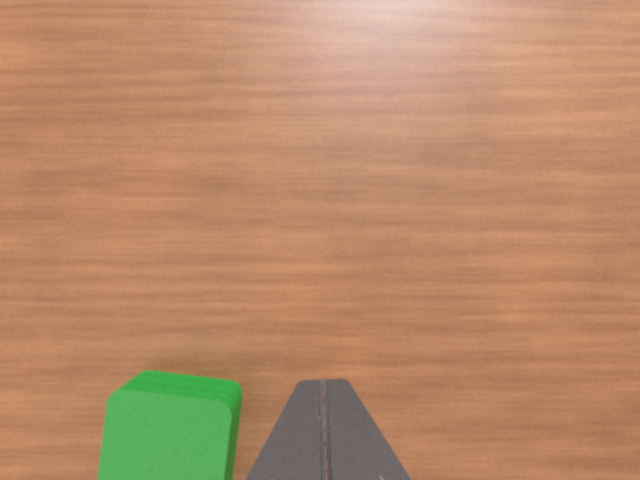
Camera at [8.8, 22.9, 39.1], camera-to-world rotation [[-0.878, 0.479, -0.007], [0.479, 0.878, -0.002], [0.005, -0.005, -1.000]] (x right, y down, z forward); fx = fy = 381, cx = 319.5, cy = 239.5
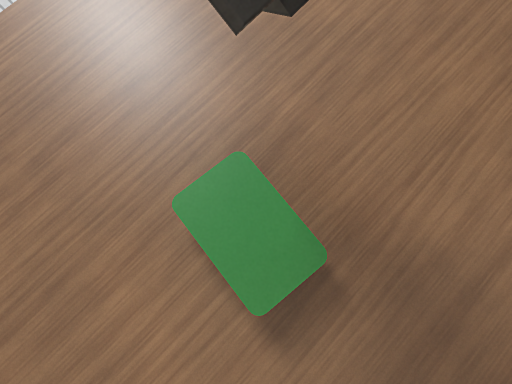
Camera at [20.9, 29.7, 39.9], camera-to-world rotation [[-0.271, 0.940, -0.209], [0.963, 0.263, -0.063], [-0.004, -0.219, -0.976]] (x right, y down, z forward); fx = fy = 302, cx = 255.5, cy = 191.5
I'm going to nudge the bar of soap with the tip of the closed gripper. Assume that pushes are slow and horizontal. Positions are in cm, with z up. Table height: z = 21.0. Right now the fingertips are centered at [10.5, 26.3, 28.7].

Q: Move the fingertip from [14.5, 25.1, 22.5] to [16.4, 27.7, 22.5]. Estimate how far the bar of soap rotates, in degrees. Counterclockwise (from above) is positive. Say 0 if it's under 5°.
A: -8
